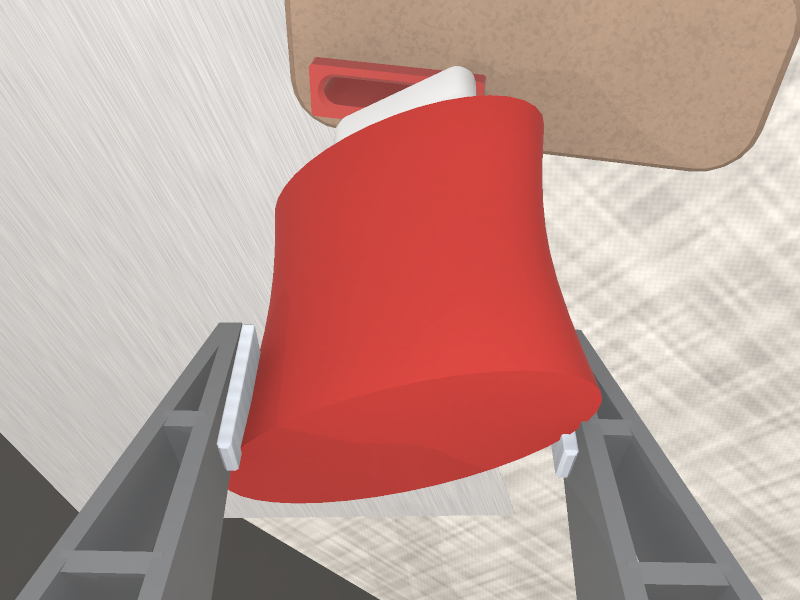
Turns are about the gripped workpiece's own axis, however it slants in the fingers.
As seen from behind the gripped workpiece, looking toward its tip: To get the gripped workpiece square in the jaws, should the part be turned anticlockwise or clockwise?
clockwise
